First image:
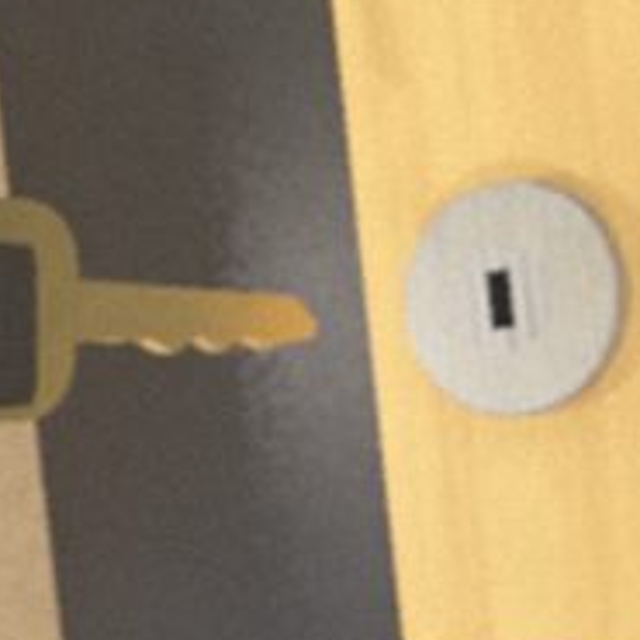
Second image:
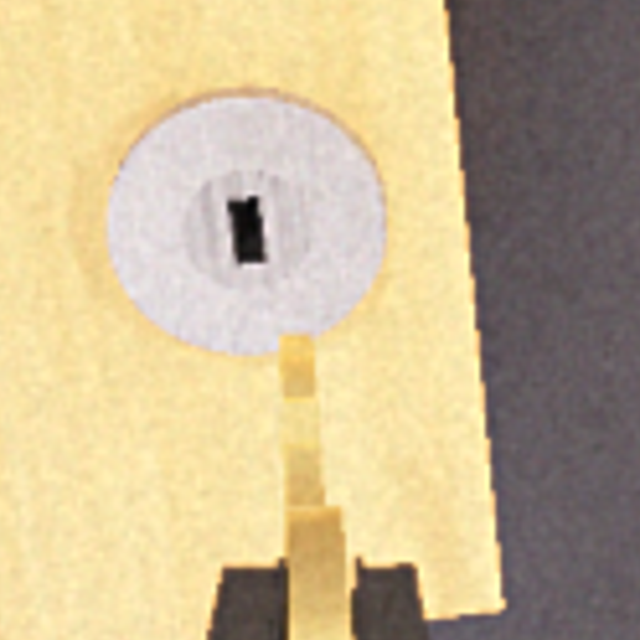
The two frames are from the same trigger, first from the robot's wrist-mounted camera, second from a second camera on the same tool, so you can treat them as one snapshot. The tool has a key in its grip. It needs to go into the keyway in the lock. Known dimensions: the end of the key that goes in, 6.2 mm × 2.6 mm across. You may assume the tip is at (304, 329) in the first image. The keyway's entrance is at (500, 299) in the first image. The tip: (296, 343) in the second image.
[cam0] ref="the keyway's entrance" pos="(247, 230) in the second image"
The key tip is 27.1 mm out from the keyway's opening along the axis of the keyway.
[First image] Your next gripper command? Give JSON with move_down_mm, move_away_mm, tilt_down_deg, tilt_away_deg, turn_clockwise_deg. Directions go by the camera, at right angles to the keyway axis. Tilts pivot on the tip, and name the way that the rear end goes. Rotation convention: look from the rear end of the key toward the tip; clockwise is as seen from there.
{"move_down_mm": -2.4, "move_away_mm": -5.3, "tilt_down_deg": 4, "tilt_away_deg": -3, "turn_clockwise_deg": -7}
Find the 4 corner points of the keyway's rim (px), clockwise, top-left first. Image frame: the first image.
(484, 271), (509, 267), (516, 327), (491, 331)
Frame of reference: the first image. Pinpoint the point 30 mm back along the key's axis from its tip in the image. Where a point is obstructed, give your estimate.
(74, 315)
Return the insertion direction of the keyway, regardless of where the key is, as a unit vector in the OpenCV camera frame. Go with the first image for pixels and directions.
[0.80, -0.06, 0.60]
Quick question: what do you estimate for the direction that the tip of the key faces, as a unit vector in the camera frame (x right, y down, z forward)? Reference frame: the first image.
[0.83, 0.02, 0.56]
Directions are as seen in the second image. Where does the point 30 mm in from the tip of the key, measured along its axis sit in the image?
(308, 581)
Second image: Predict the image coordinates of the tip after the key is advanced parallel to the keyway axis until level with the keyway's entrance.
(303, 206)
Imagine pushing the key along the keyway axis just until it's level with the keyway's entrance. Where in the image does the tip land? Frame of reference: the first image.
(459, 322)
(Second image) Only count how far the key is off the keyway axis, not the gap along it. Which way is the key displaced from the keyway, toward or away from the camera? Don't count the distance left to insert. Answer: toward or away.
toward
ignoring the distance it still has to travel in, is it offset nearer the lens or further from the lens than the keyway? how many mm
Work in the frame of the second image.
nearer the lens, 2.8 mm
